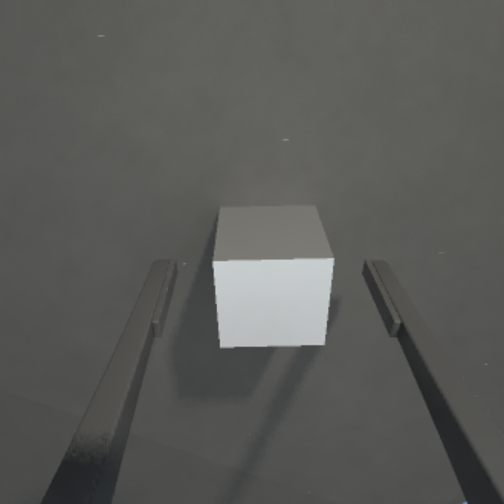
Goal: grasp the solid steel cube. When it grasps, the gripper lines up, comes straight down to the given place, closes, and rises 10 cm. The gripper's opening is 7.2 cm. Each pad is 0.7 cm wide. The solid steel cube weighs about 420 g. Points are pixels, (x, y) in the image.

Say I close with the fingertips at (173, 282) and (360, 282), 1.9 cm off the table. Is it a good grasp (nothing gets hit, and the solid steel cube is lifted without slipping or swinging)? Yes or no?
Yes
